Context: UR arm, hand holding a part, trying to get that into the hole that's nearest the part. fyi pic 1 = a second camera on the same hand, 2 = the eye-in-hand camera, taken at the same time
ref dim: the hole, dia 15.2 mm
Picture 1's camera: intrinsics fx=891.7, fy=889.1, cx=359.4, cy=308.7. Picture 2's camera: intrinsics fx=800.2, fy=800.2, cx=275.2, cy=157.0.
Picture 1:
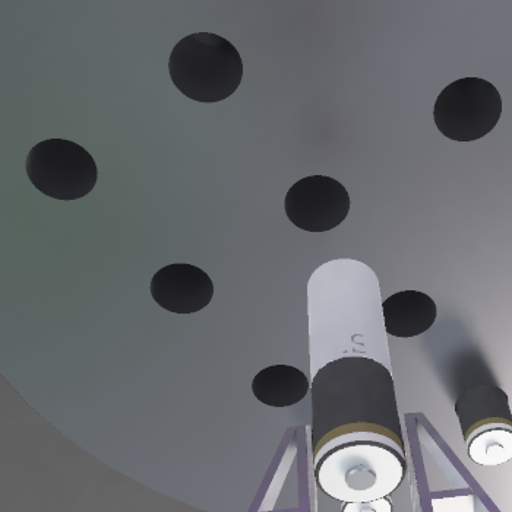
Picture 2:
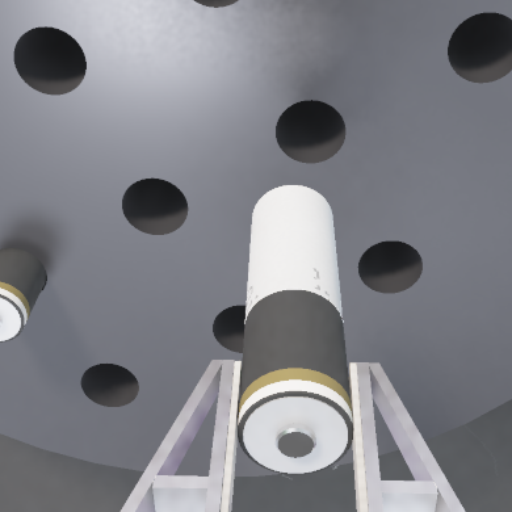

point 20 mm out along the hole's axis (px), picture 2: [311, 177]
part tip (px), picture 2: [292, 218]
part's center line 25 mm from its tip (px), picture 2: [293, 307]
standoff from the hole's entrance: 34.3 mm
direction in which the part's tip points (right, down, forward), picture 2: [0.01, -0.47, 0.88]
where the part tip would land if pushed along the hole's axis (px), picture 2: [294, 134]
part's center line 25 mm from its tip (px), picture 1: [350, 369]

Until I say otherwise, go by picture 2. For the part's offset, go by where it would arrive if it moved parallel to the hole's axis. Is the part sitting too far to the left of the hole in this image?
Yes

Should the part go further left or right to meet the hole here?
right
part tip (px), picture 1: [343, 287]
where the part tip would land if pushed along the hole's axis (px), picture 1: [332, 201]
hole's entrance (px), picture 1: [317, 204]
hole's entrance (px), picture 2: [310, 132]
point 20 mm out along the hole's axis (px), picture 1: [321, 251]
